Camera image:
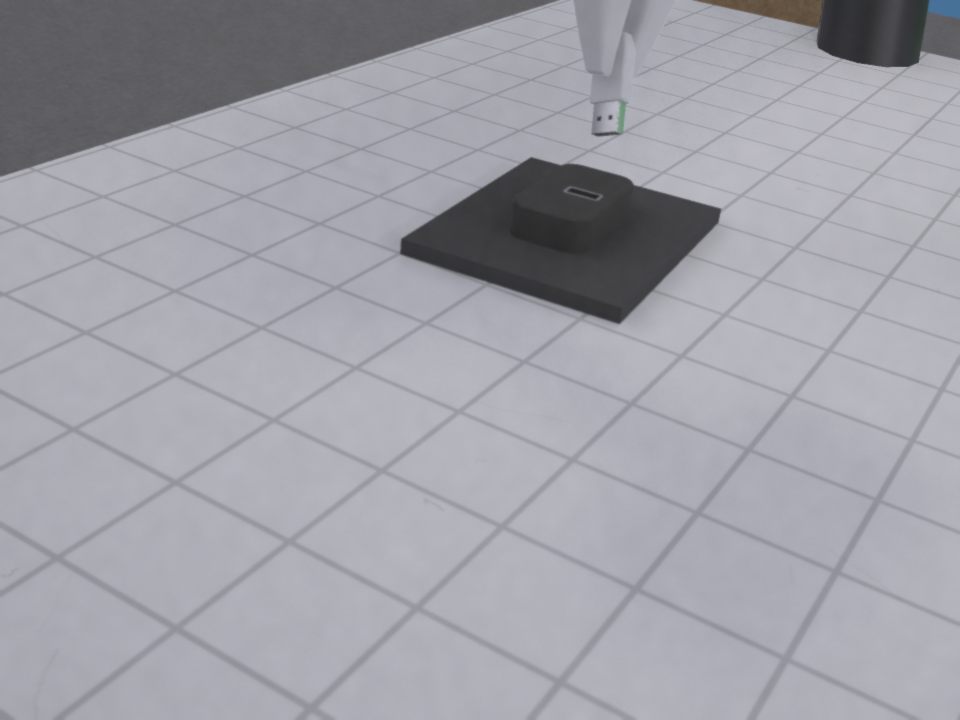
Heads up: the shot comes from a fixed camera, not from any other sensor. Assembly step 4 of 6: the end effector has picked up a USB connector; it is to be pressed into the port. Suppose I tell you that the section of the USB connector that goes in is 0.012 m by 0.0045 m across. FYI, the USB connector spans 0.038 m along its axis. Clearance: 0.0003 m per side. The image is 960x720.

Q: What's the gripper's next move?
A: Tilt the USB connector's upper end 3 degrees to the right and 32 degrees toward the viewer, pivoting on its tip. Twist it 18 degrees anticlockwise, as seen from its upper end. Move the USB connector 6 mm to the left and 1 mm toward the viewer. Then slide it straight in.
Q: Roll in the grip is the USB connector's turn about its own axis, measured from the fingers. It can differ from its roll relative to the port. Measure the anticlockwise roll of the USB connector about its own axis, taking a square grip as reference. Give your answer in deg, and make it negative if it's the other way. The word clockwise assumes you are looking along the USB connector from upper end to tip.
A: 1
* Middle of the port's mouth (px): x=583, y=193
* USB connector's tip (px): x=606, y=134
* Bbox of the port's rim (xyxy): [565, 187, 600, 199]
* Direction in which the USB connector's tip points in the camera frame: [-0.10, 0.99, -0.03]
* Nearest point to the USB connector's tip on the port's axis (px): x=592, y=133
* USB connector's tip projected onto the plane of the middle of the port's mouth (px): x=597, y=194
